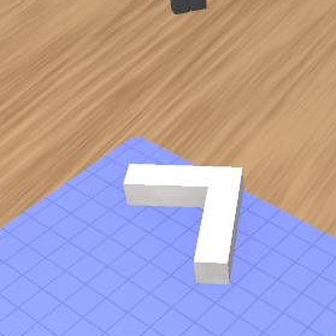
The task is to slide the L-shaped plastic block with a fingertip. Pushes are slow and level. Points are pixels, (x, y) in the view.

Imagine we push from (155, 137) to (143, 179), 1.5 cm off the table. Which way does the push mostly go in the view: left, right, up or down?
down

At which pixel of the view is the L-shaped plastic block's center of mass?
(200, 207)

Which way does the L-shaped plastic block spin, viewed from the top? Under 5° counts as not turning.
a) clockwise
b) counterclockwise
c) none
b
